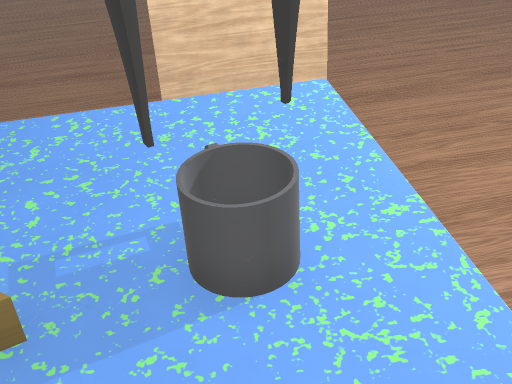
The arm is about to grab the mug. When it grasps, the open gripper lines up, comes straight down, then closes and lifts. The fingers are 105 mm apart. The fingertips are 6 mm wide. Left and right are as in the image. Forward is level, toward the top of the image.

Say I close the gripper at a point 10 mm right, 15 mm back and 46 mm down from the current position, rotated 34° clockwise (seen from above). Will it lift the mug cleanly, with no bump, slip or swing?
Yes
